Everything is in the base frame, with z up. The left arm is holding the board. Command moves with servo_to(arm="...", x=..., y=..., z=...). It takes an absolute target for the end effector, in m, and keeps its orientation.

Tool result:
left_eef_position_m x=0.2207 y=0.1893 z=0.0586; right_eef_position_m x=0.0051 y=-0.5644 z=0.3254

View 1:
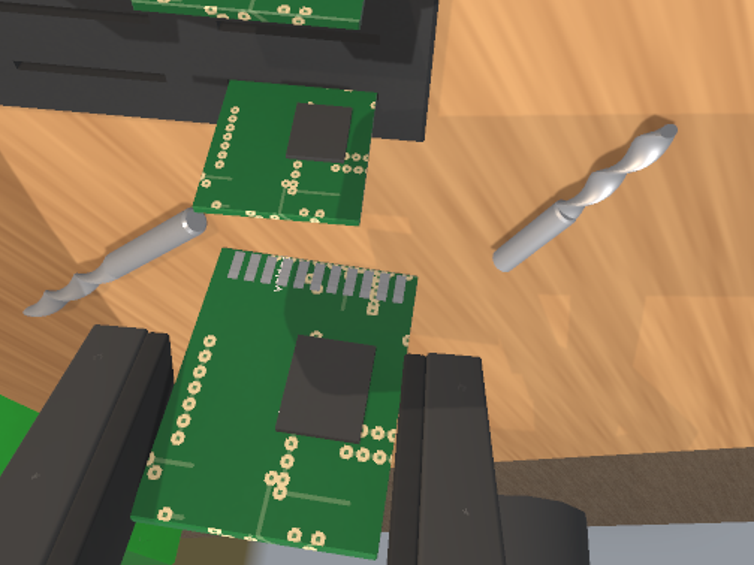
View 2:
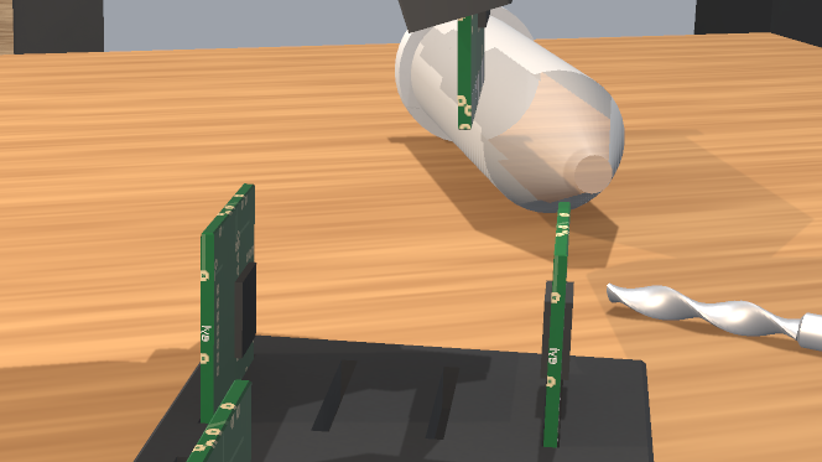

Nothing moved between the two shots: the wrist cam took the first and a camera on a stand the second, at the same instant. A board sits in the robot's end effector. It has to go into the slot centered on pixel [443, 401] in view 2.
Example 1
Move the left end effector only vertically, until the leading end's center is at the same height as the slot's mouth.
servo_to(arm="left", x=0.2207, y=0.1893, z=0.0216)

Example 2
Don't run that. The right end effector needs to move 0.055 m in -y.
servo_to(arm="right", x=0.0051, y=-0.6194, z=0.3254)
